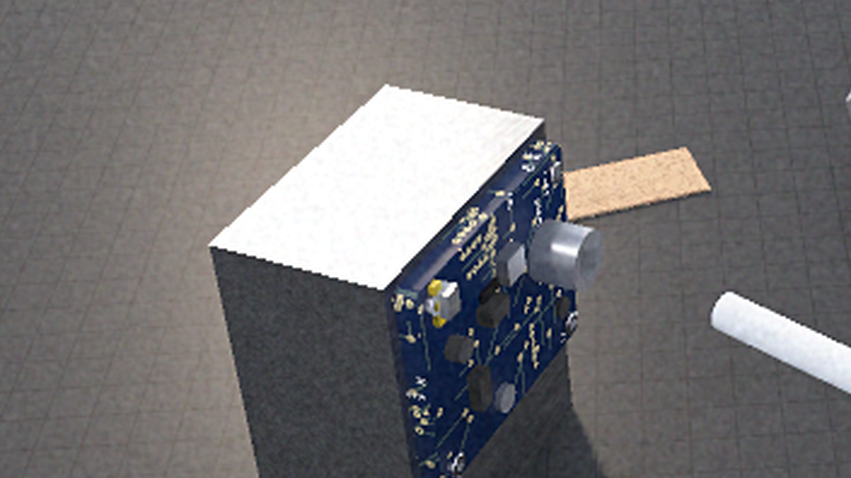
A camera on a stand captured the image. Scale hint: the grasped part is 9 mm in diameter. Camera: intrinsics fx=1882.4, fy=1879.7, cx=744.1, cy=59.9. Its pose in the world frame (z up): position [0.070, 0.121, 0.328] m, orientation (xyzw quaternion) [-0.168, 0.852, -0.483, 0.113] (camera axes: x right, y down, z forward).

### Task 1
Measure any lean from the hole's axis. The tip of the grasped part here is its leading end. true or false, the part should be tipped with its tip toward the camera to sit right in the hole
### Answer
true
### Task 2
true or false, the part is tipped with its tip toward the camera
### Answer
false
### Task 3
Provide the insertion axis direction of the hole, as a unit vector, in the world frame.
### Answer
[1.00, 0.00, 0.00]
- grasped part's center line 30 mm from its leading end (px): [830, 361]
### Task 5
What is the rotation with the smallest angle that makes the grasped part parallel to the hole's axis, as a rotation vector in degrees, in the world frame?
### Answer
[0, 2, 13]
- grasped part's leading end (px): [723, 310]
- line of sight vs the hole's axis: 66°
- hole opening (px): [589, 260]
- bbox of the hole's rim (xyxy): [579, 241, 598, 280]
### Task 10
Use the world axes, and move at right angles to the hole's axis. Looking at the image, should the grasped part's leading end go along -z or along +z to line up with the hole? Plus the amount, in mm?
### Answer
+z, 5.5 mm
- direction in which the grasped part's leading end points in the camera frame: [-0.81, -0.31, 0.50]
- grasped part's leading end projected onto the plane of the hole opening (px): [591, 278]
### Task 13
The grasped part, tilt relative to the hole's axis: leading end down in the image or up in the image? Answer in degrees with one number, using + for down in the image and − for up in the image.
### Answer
-10
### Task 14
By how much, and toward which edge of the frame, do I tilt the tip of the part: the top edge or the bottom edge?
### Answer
10° toward the bottom edge
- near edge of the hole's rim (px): [581, 258]
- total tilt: 13°
